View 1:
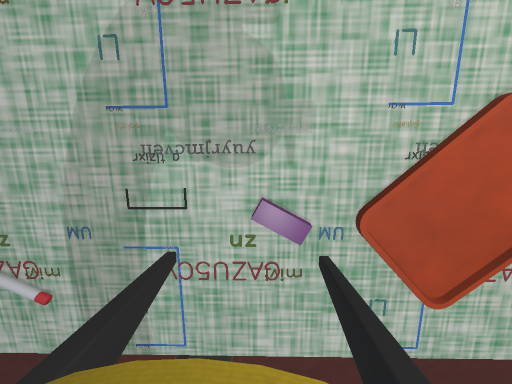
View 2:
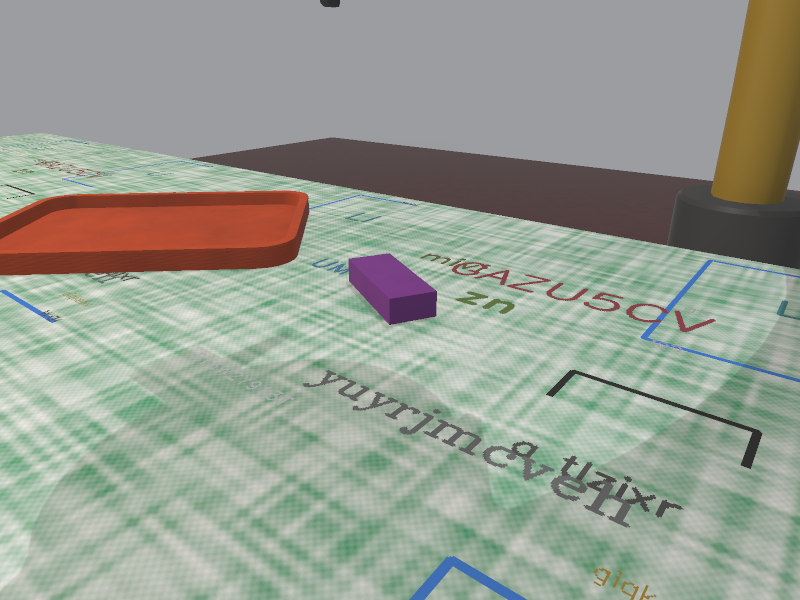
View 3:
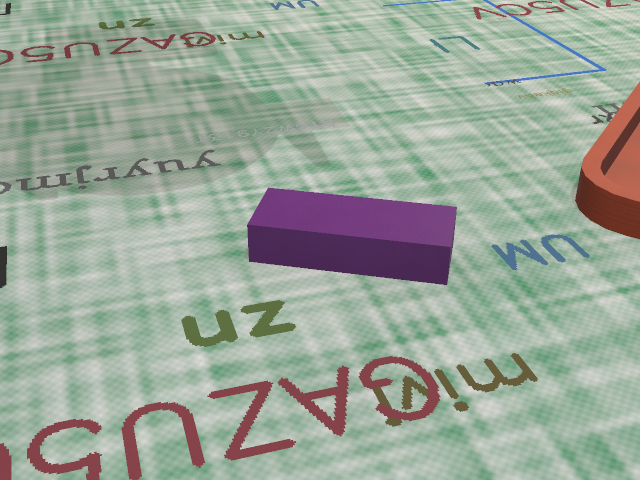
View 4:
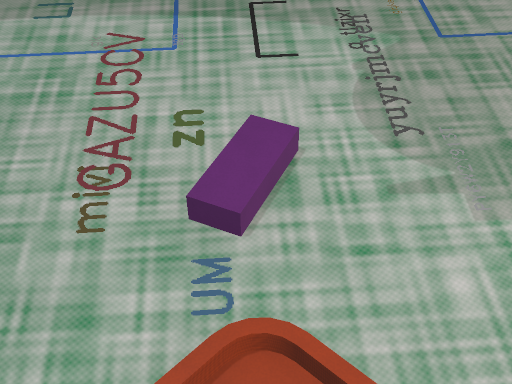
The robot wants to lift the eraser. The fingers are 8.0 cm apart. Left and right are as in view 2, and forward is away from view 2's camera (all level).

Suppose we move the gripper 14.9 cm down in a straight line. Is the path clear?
No
